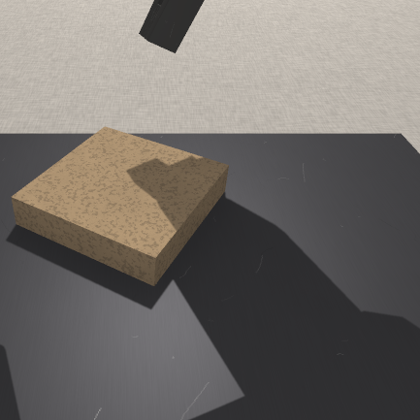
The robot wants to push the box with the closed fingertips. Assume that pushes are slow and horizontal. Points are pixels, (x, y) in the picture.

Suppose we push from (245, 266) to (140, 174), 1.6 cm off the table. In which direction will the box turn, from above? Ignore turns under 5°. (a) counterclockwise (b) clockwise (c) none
a
